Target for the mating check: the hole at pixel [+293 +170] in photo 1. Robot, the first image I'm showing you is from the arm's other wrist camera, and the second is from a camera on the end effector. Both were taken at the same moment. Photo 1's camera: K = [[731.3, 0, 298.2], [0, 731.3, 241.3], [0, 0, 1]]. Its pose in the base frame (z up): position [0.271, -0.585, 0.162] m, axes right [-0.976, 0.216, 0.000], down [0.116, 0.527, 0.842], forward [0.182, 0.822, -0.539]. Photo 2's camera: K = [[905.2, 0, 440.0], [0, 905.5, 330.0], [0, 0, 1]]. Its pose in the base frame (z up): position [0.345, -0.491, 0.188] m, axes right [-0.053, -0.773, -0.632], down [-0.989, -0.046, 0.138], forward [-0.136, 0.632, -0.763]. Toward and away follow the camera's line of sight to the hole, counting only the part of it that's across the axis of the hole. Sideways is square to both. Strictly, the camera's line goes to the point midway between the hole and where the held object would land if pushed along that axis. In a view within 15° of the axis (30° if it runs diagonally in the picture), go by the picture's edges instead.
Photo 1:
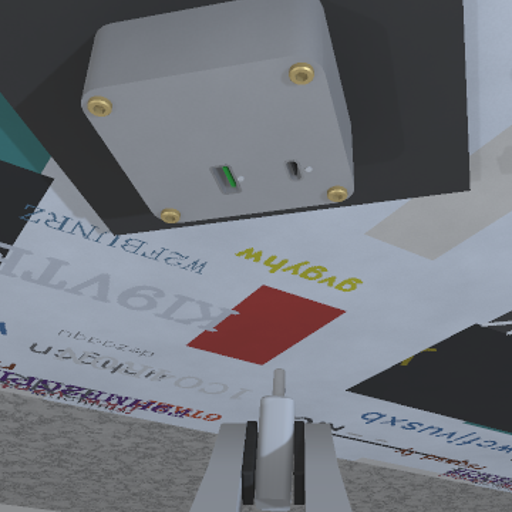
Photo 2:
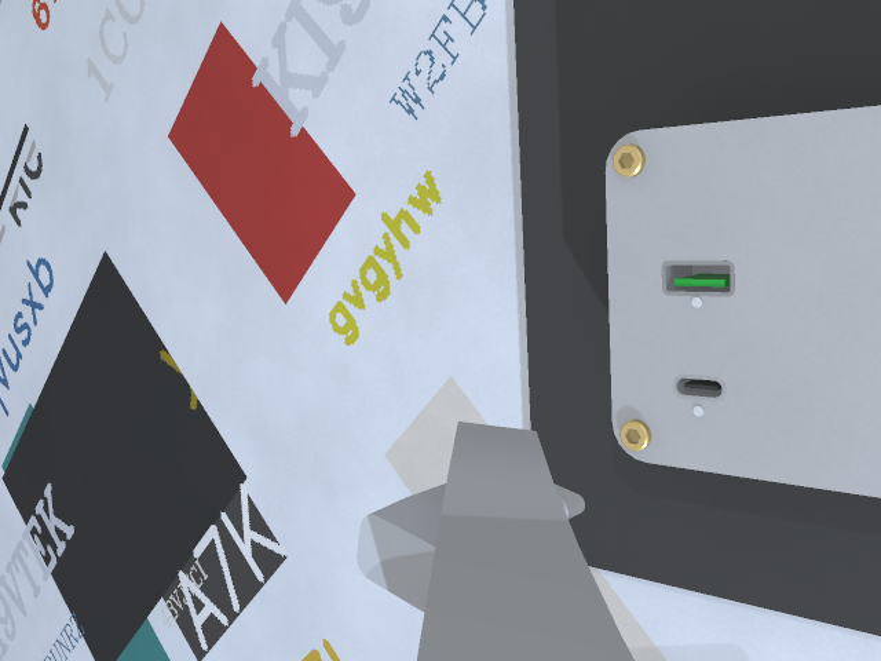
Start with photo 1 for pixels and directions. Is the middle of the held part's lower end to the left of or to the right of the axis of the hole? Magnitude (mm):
Left, 3 mm
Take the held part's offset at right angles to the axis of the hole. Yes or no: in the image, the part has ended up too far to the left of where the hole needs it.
Yes
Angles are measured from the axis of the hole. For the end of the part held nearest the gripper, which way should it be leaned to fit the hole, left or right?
right
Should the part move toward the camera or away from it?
away
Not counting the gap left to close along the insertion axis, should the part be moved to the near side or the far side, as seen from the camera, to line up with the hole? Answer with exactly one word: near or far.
far
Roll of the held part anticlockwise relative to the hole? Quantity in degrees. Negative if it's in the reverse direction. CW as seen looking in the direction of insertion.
-12
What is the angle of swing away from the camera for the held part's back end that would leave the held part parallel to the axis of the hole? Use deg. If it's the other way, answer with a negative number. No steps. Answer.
-1
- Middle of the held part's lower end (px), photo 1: (279, 374)
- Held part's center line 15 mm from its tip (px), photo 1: (276, 440)
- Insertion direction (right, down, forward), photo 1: [0.00, -0.84, 0.54]
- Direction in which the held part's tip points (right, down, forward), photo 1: [0.04, -0.85, 0.53]
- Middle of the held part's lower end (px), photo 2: (557, 494)
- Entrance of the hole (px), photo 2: (698, 387)
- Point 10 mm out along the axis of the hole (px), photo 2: (675, 398)
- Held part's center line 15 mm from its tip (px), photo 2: (482, 526)
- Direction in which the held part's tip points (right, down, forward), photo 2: [0.64, -0.10, 0.76]
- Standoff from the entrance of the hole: 67 mm
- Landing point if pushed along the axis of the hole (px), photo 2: (757, 390)
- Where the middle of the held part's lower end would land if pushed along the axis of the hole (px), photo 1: (283, 146)
